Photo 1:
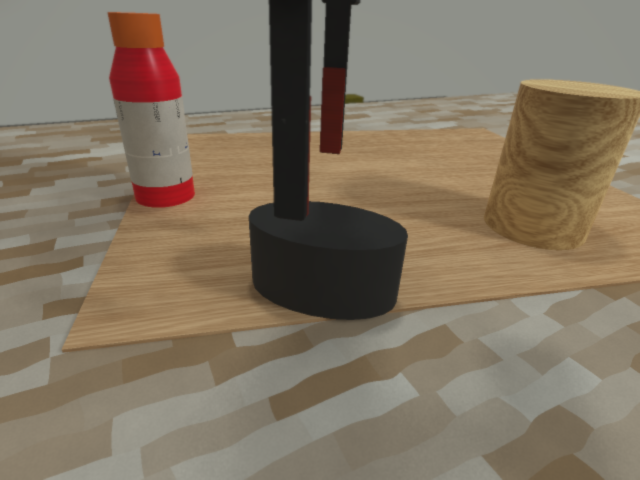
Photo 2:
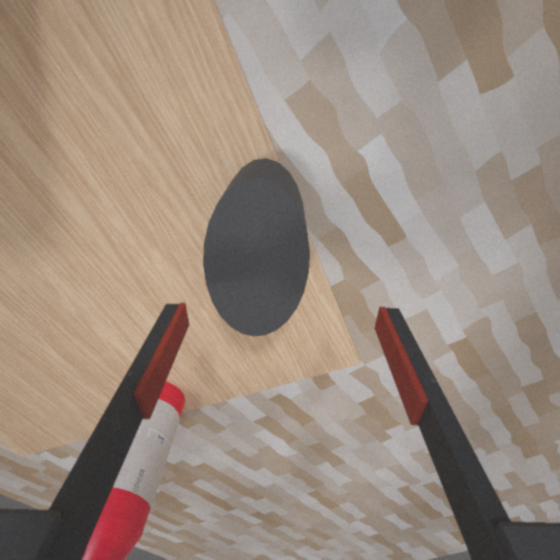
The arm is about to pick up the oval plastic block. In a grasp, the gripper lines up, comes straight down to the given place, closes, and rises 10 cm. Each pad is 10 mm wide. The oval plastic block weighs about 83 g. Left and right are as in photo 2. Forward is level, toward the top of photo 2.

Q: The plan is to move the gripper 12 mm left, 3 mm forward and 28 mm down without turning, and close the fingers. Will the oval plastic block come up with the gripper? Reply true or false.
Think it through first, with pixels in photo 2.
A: Open fingertips: (177, 266) and (332, 269)
Their height above the table: 34 mm
Way in: clear.
The fingers overlap it by 3 mm from their tips.
Width at the pads: 42 mm
Once gripped, the pads press on it head-on.
Weight: about 83 g
Center of mass: (259, 249), 1 mm horizontally from the middle of where it's gripped
The pads can hold that.
Answer: true

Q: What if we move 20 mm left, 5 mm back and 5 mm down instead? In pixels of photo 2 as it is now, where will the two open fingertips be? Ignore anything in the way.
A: (139, 314) and (315, 317)

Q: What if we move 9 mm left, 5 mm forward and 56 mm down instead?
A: (198, 236) and (330, 238)
